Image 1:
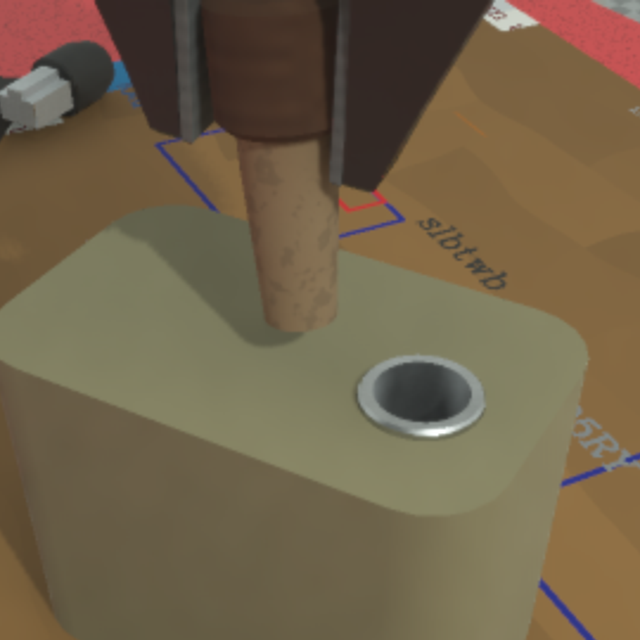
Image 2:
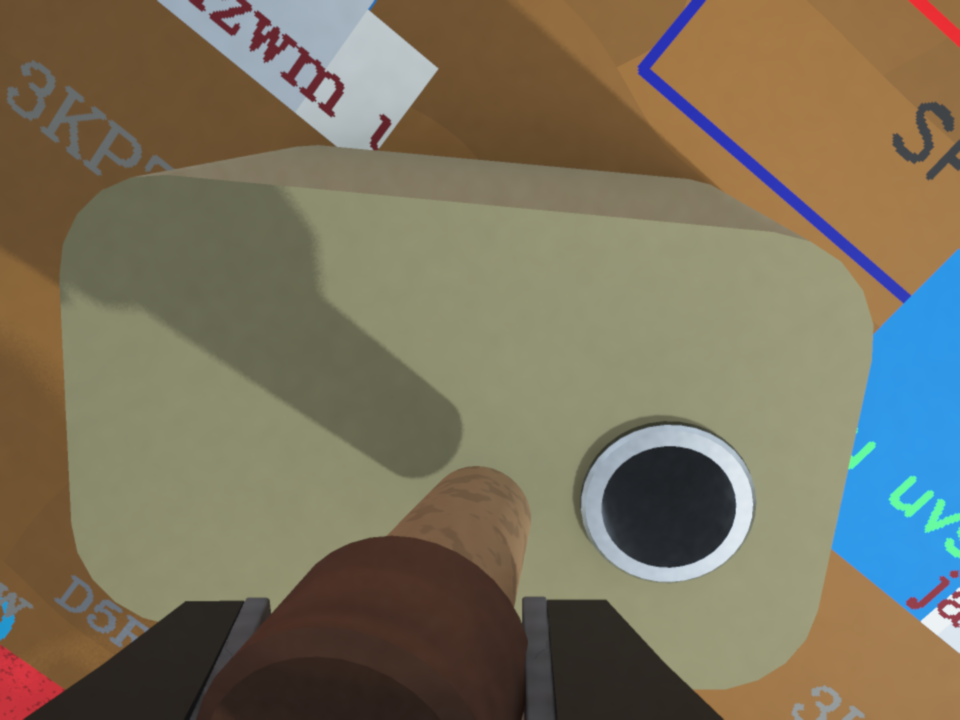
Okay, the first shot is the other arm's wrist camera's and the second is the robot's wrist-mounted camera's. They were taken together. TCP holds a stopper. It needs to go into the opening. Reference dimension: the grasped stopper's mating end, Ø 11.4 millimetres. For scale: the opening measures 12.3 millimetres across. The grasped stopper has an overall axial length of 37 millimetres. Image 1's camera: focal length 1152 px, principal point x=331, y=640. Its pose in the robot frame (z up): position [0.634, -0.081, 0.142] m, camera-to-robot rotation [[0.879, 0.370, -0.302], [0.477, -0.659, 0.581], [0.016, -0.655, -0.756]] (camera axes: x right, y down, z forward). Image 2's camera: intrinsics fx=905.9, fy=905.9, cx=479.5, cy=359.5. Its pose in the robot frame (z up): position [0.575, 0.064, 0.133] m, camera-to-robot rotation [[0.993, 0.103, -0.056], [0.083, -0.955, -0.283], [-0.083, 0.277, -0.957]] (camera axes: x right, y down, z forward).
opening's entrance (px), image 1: x=422, y=391
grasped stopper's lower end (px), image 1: x=301, y=314
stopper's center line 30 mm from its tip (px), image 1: x=281, y=56
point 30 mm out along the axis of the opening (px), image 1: x=443, y=157
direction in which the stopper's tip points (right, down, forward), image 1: [0.05, 0.74, 0.67]
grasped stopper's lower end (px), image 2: x=479, y=515
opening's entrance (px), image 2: x=668, y=508
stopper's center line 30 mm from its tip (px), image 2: x=376, y=708
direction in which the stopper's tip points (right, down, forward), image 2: [0.19, -0.20, 0.96]
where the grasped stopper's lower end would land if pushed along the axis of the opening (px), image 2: x=484, y=489
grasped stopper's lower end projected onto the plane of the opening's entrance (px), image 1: x=301, y=351
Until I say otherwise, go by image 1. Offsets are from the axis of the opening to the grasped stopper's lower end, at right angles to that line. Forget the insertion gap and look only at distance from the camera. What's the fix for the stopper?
Move it toward the camera.
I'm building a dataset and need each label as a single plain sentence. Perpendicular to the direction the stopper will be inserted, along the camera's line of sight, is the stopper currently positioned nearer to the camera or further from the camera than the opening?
It is positioned further from the camera.
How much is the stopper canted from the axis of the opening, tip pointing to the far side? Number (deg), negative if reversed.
-7
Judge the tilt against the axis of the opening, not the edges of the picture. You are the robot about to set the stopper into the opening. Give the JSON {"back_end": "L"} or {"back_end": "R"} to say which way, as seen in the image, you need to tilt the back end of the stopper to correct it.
{"back_end": "R"}
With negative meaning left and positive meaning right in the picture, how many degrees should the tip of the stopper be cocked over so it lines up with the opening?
-4°
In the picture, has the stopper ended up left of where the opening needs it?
Yes
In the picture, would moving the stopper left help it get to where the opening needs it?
No
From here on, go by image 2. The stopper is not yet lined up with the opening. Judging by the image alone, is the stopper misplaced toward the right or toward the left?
Toward the left
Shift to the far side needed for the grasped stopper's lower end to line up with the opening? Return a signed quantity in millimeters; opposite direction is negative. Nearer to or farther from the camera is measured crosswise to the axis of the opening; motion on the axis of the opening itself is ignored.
2
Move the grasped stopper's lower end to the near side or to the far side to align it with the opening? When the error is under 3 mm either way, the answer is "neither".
neither
